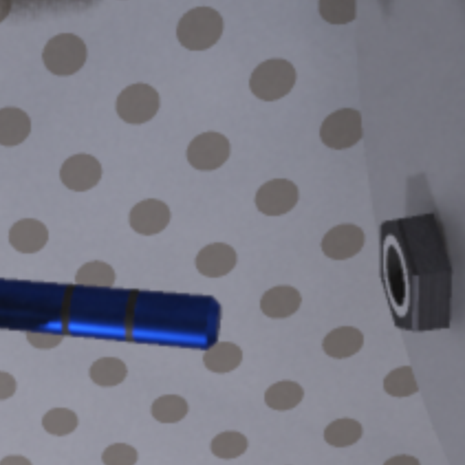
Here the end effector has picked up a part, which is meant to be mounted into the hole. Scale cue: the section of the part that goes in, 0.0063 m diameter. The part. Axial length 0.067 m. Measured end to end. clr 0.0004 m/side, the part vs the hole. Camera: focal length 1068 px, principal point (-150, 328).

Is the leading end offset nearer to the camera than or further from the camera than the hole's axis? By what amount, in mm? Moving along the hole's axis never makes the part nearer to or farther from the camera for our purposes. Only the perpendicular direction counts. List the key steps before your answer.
Leading end at (218, 323), hole at (395, 275)
Gap along the axis ≈ 20.2 mm
Pushed straight in, it lands at (409, 297)
Its miss has a component of 10.1 px nearer to the camera
Scale that way ≈ 2.48 px/mm
Offset = 10.1 / 2.48 = 4.1 mm
Answer: 4.1 mm nearer
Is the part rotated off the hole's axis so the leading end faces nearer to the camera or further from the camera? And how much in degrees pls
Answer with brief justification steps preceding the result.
If it were straight, the part would be seen about 84° from end-on
It's seen about 95° from end-on
Its rear end leans 95 - 84 = 11° further from the camera, so its leading end points nearer to the camera
Answer: 11° nearer
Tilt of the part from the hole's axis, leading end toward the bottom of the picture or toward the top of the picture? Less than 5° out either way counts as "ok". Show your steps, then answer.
Leading end at (218, 323)
20 mm back along its center line: (47, 307)
If it were straight, that would be at (43, 348)
The difference has a component of 39.8 px toward the top of the picture
At about 8.31 px/mm, that's 39.8 / 8.31 = 4.8 mm
Its rear end leans asin(4.8 / 20) = 14° that way, so its leading end points toward the bottom of the picture
Answer: Down
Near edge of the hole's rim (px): (404, 274)
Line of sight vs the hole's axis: 76°
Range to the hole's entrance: 13.7 cm
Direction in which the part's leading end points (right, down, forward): [0.91, 0.10, -0.41]
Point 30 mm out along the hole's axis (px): (126, 314)
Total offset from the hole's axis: 4.8 mm
